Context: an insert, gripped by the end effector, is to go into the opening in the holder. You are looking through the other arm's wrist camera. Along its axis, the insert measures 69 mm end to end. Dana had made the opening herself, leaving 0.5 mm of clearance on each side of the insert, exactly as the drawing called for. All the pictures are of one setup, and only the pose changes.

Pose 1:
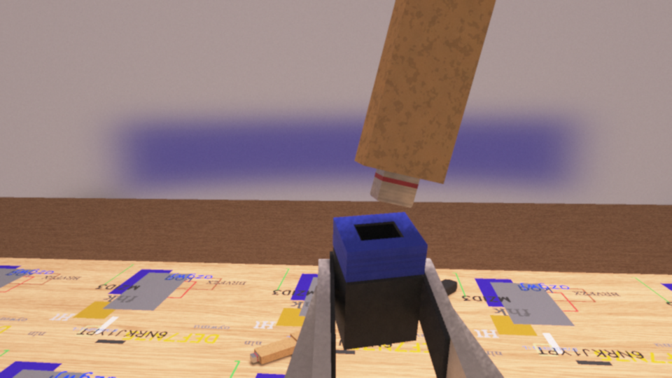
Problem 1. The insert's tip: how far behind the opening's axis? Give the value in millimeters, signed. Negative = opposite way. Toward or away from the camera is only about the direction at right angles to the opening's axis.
-2
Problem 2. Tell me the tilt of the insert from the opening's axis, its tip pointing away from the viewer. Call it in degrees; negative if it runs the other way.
-18
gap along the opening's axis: 8 mm

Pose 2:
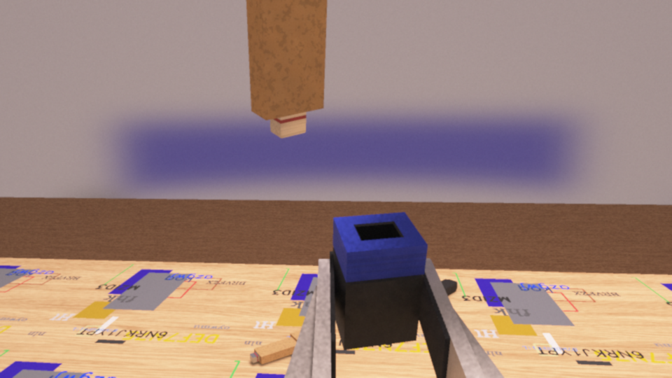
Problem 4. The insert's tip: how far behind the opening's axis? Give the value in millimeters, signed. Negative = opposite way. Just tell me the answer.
26
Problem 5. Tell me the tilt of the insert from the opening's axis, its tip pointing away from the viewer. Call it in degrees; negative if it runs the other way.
5
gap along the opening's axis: 11 mm

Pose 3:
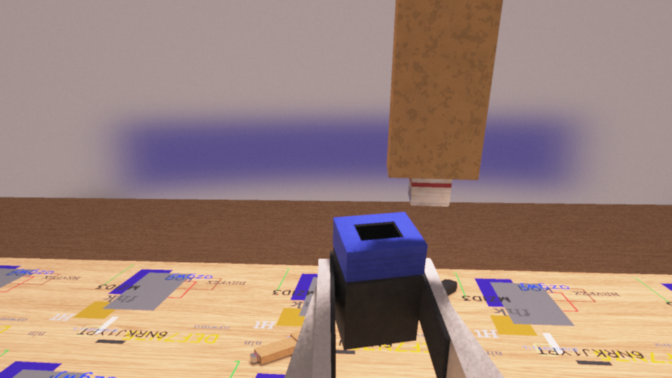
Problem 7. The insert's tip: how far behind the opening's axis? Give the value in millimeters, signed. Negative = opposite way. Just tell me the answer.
-1
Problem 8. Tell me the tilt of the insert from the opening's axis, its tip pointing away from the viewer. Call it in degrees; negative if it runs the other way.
-3
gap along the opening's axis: 8 mm

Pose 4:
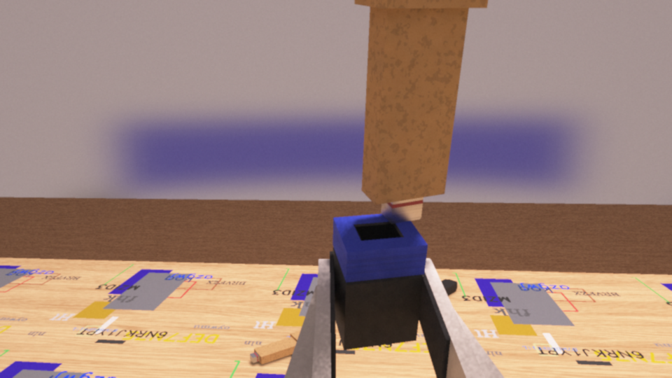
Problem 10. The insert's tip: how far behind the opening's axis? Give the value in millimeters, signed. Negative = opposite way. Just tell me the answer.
6
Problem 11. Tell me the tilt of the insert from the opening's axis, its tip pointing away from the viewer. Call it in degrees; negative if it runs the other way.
0
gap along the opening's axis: 0 mm

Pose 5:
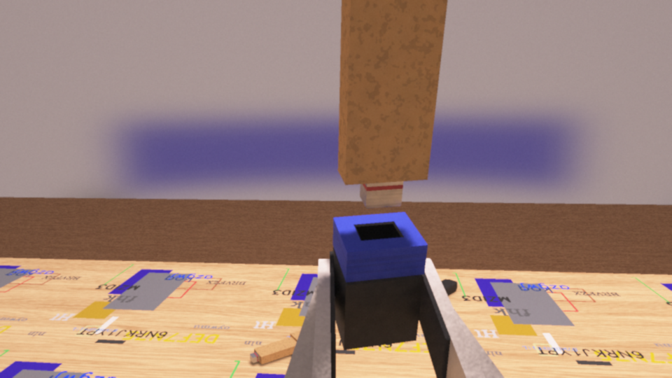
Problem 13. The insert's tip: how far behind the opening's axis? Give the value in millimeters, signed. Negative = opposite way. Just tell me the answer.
0
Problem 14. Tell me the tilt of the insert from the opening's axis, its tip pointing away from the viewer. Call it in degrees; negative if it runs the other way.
0
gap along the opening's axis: 6 mm

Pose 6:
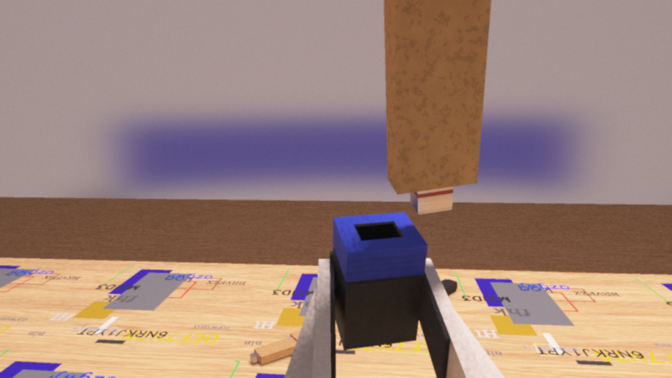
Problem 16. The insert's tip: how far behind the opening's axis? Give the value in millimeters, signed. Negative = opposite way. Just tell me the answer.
4
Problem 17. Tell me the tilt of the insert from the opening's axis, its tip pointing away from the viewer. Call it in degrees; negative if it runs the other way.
3
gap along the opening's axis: 5 mm

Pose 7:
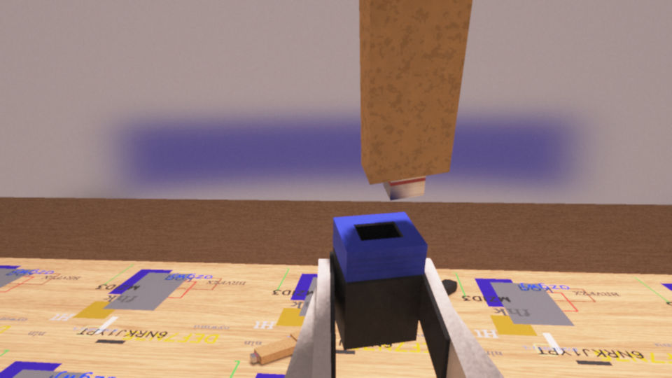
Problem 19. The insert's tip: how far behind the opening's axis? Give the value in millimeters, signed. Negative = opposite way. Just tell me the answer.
5
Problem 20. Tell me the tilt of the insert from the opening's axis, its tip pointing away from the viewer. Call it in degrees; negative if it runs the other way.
14
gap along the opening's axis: 7 mm

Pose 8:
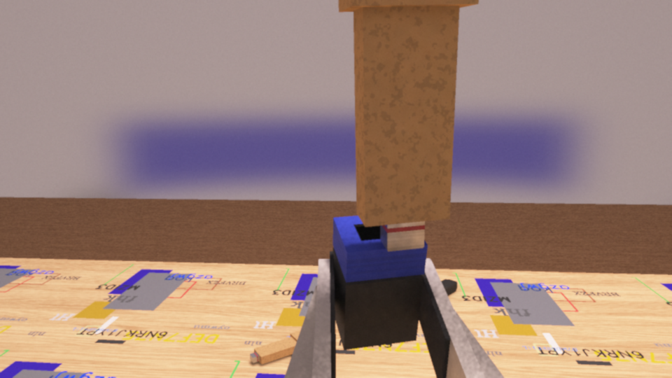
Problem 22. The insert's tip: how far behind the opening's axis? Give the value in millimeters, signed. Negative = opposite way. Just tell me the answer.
-5
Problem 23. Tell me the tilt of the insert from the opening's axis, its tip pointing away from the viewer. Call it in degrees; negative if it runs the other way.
-8
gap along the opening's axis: 1 mm
